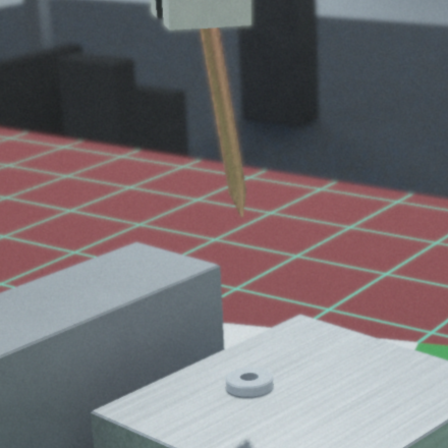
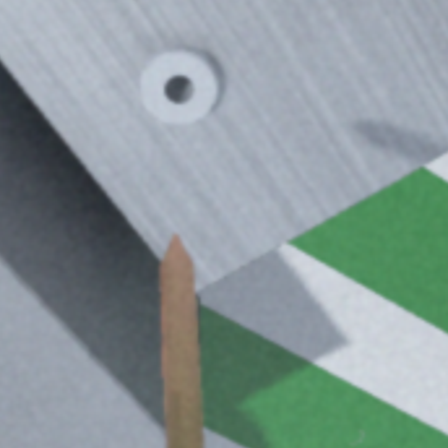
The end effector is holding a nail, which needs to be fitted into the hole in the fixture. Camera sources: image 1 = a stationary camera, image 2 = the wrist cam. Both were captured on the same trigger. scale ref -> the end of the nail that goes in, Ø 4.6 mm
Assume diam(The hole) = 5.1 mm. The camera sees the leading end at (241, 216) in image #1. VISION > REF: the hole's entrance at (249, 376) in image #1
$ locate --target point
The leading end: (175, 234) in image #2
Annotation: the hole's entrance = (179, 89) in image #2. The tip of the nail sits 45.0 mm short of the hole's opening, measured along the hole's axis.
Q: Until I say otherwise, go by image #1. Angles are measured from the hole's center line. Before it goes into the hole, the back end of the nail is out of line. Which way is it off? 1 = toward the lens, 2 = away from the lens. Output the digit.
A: 1

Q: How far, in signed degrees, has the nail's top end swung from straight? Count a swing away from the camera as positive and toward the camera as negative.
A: -3.5°

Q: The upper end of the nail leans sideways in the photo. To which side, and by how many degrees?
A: Left, 6.6°

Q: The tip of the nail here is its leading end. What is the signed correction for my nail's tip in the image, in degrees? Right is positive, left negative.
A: -6.6°
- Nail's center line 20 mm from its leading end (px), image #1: (229, 142)
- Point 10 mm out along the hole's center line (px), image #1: (247, 342)
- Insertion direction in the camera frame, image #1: [0.03, 0.93, 0.38]
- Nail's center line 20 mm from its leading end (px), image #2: (180, 333)
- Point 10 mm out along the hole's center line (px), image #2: (178, 117)
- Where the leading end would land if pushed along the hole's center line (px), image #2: (178, 89)
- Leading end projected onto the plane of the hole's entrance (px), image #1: (249, 376)
